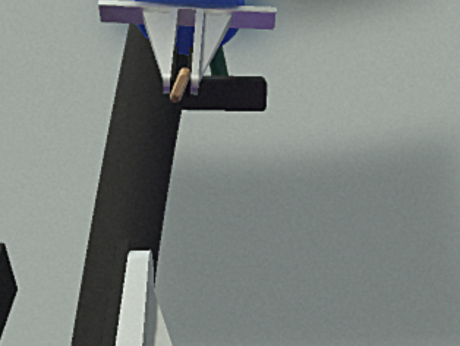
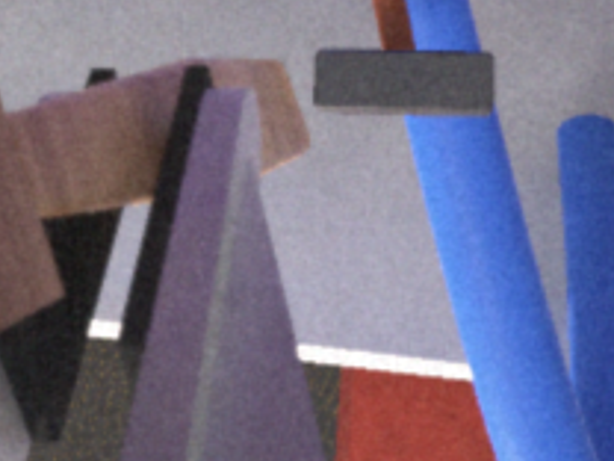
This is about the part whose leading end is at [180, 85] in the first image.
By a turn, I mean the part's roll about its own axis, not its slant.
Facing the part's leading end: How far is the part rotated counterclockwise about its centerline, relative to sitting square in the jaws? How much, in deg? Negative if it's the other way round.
-20.0
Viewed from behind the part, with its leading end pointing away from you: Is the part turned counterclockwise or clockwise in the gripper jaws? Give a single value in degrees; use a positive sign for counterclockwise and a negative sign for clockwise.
+20.0
